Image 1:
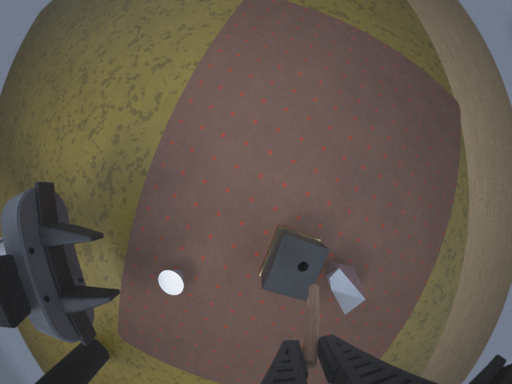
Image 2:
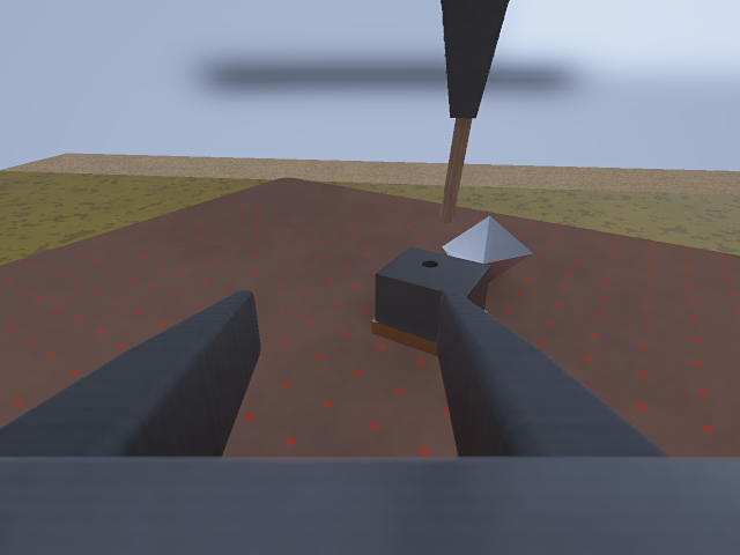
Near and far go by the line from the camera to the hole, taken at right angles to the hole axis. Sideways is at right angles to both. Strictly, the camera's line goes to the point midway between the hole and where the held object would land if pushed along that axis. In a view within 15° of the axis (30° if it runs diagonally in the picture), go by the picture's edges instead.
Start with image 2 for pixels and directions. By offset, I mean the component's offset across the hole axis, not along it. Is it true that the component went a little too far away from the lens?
Yes

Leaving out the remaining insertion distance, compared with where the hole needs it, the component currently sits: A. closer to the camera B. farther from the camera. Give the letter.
B

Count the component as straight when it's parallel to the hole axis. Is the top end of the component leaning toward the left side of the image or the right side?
Right side

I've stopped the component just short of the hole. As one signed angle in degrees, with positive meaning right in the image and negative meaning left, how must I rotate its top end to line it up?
-4.1°

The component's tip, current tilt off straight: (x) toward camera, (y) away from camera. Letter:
y

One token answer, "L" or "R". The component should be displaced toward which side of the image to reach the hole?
L
